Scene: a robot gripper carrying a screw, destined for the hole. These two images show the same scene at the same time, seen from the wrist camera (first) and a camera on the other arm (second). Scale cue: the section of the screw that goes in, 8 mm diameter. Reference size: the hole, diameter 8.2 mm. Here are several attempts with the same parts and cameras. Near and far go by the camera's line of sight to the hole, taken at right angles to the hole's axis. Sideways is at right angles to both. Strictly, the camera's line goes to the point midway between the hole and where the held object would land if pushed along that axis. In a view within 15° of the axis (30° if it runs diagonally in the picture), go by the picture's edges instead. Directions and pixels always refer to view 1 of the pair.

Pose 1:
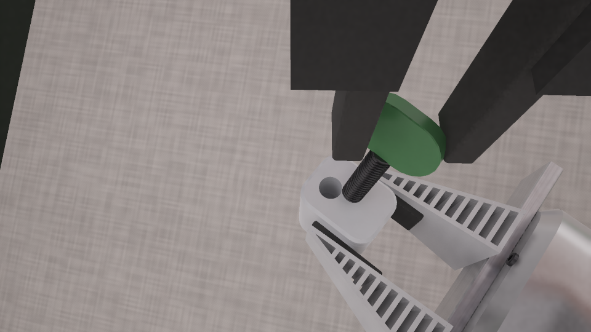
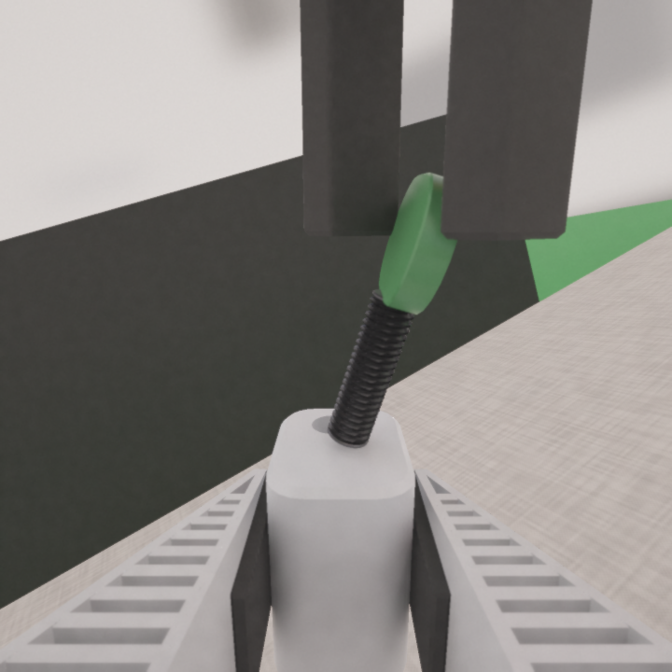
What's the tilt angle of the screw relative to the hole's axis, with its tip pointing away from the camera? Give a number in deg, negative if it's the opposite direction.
-14

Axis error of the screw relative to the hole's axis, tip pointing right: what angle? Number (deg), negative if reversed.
-10
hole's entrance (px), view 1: [330, 187]

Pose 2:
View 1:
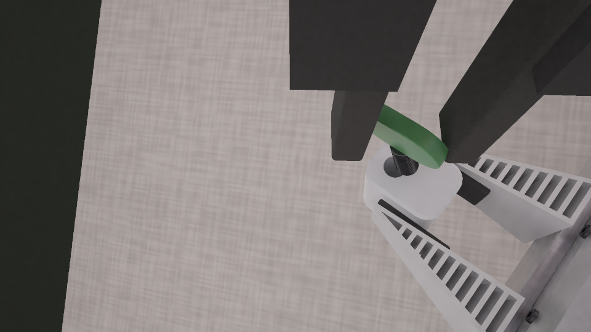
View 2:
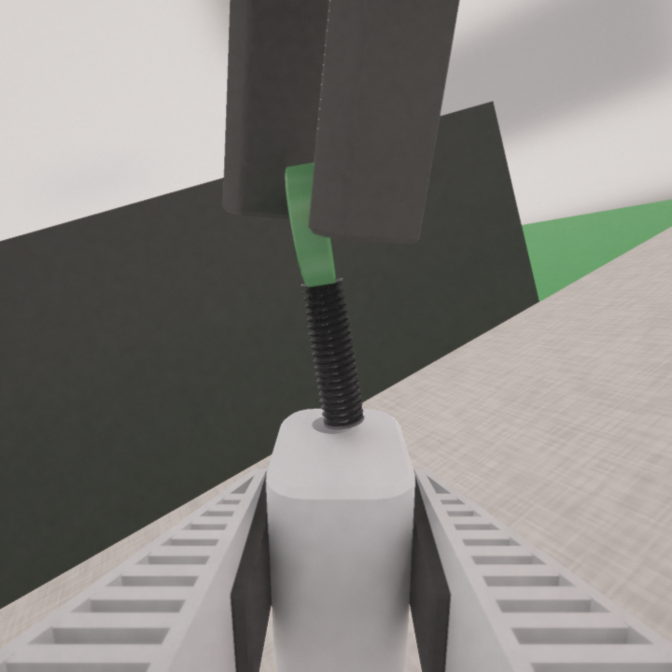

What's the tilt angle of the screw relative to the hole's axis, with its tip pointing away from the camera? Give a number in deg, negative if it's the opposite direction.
7

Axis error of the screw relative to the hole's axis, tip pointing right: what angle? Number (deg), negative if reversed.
8
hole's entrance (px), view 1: [394, 166]

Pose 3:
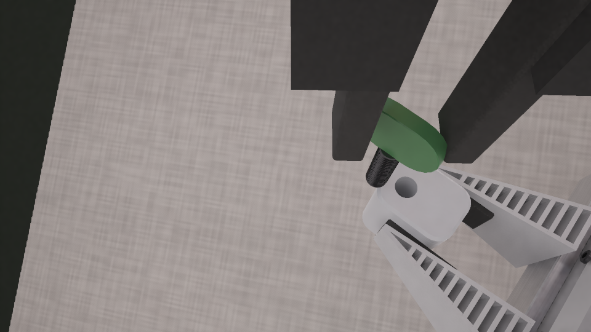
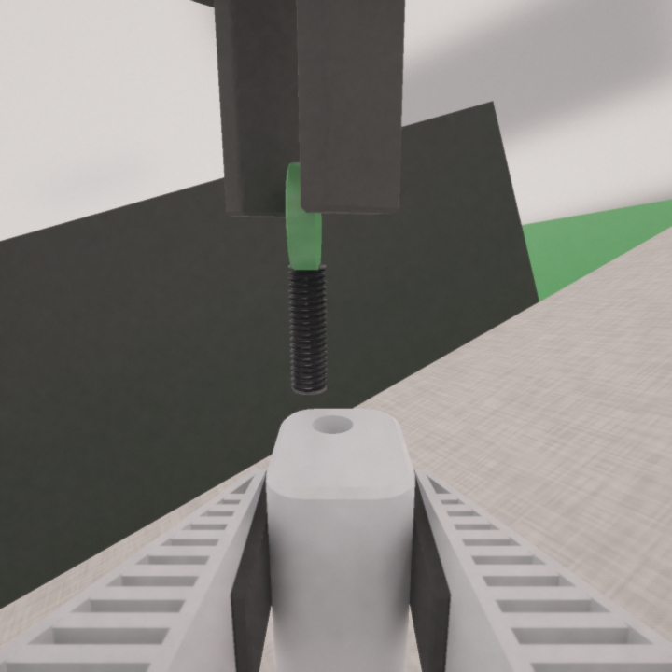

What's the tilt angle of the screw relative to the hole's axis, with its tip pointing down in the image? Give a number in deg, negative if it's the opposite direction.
0

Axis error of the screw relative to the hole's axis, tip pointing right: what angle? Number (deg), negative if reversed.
0
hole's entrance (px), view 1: [406, 187]

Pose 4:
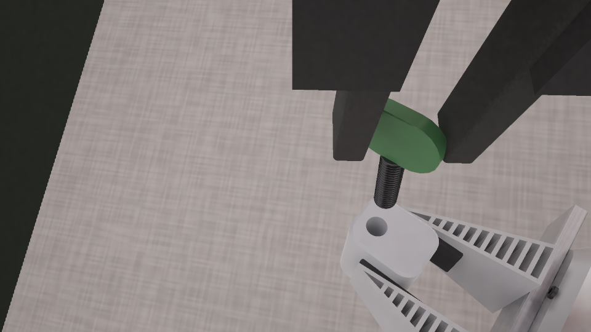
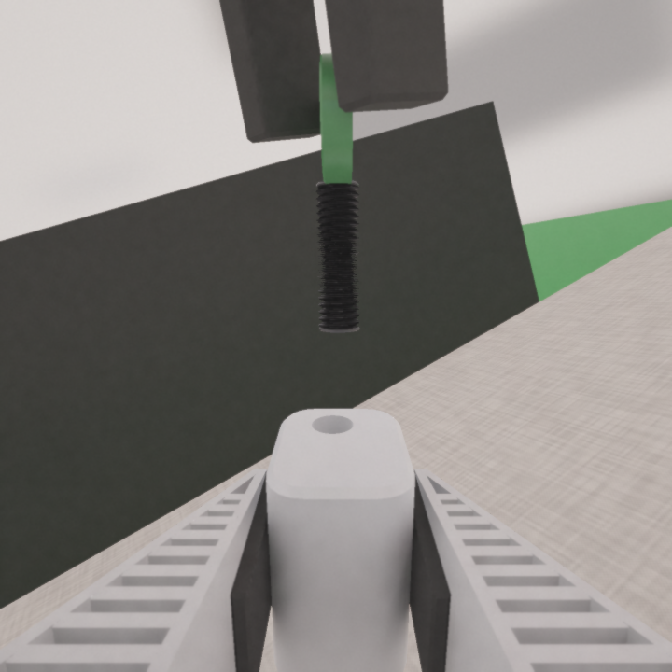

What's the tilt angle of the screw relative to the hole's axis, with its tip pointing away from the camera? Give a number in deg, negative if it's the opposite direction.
-1

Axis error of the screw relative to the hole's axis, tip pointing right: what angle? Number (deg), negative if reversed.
5
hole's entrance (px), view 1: [376, 226]

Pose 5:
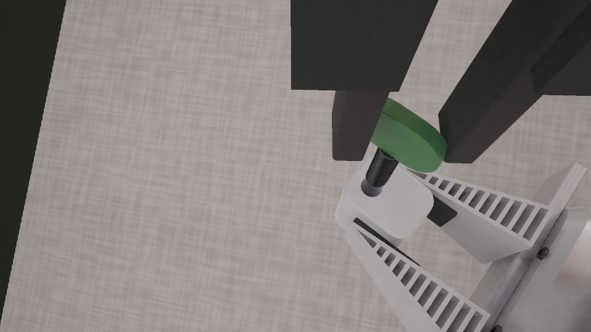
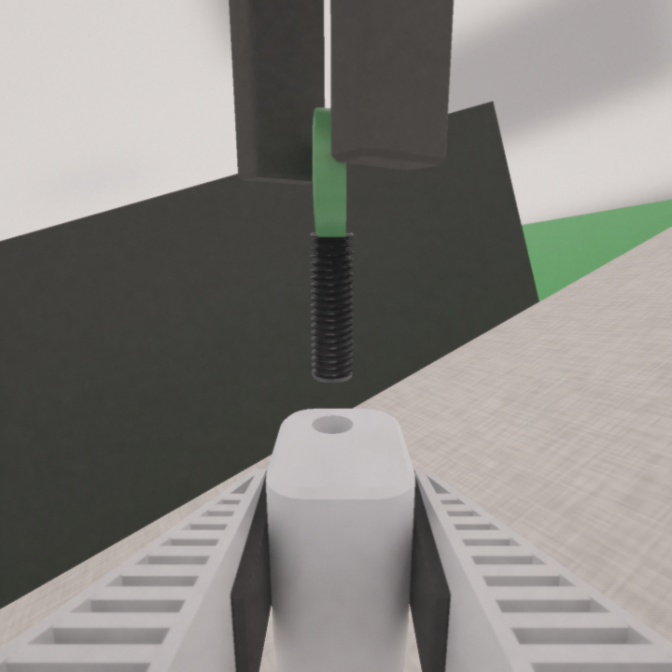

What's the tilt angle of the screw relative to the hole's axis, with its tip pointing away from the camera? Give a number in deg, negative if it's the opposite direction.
0

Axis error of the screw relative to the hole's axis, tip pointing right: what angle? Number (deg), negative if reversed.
0
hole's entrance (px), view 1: [371, 186]
